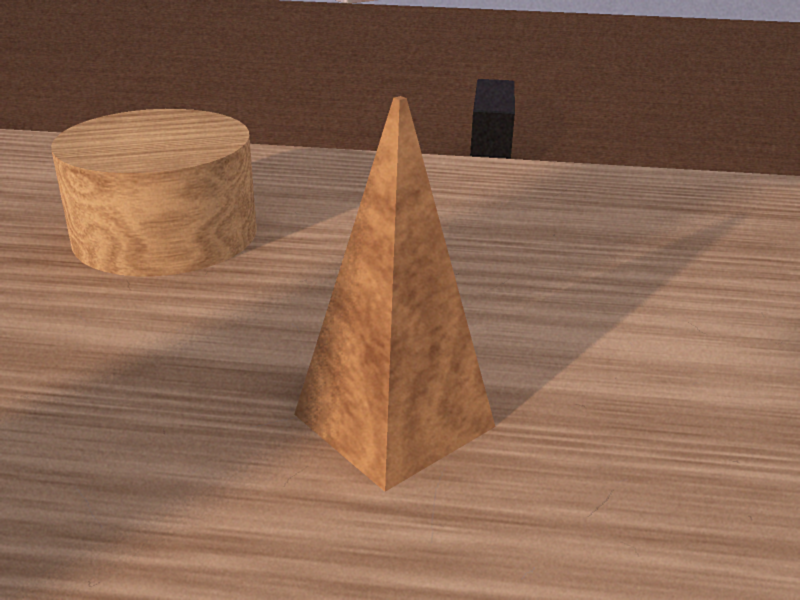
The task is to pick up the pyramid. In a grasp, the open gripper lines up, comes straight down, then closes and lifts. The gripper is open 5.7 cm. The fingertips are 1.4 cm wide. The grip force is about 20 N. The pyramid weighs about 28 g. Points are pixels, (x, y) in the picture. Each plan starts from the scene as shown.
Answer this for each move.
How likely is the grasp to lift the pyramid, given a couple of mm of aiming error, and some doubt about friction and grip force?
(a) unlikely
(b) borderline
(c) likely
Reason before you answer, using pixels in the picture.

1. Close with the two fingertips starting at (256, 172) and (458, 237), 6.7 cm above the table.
Way in: clear.
The fingers overlap it by 0.6 cm from their tips.
They meet a corner or a slope.
That's too steep for friction to hold.
Answer: a

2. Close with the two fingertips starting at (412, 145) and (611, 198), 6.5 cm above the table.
Way in: clear.
Between the pads: nothing. They close 1.7 cm to the side of it.
Answer: a

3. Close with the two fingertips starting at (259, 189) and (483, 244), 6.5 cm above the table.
Way in: clear.
The fingers overlap it by 0.9 cm from their tips.
They meet a corner or a slope.
That's too steep for friction to hold.
Answer: a
